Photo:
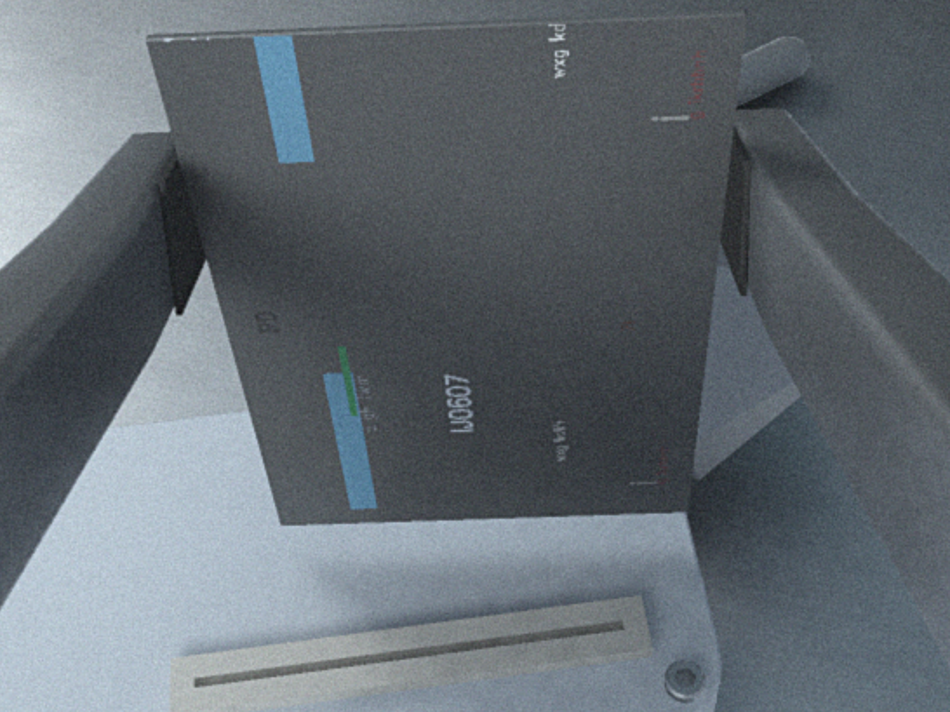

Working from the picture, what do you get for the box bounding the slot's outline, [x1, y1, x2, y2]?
[202, 621, 616, 686]

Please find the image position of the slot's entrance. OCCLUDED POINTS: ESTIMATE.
(410, 653)

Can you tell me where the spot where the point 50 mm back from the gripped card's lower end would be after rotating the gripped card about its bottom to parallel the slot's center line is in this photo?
(466, 278)

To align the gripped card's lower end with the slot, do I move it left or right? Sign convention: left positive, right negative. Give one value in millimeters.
11.4

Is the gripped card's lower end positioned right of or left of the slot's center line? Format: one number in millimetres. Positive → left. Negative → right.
-11.4

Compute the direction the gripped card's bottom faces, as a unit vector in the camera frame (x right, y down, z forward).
[0.05, 0.68, 0.73]

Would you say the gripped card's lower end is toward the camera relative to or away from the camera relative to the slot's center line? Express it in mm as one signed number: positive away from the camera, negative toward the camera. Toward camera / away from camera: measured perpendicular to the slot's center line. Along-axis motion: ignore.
16.6

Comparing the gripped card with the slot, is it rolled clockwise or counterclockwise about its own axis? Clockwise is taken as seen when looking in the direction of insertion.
Clockwise

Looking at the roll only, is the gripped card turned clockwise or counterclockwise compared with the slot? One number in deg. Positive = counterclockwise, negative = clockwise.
-6

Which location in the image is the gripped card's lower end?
(483, 517)

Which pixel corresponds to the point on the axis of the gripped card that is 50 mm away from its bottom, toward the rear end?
(464, 278)

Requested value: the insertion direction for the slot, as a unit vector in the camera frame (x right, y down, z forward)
[0.04, 0.68, 0.73]
